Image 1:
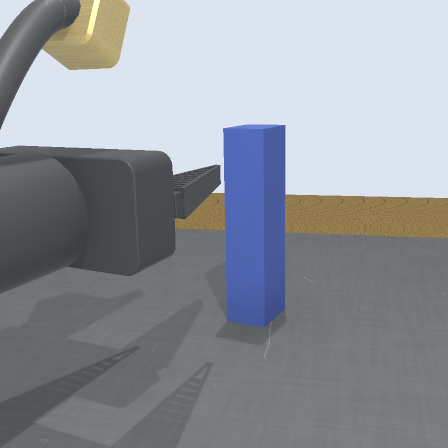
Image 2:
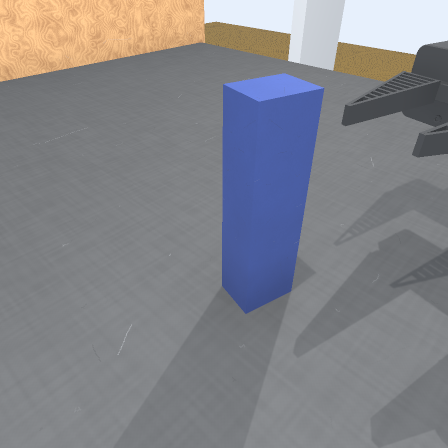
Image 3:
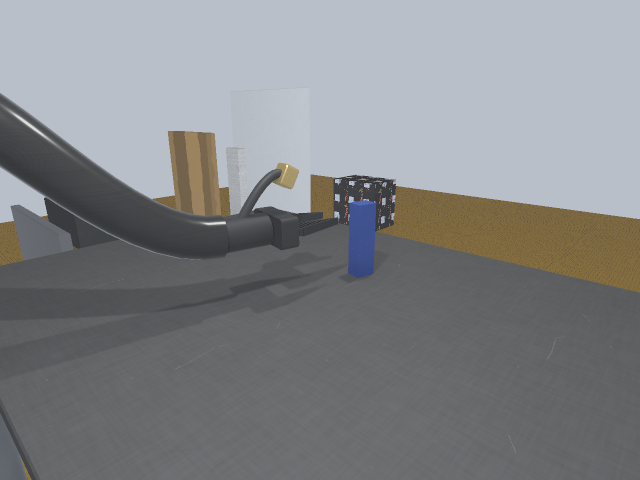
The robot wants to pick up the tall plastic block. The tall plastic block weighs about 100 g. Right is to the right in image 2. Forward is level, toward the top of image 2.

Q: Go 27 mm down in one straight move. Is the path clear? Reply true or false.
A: true
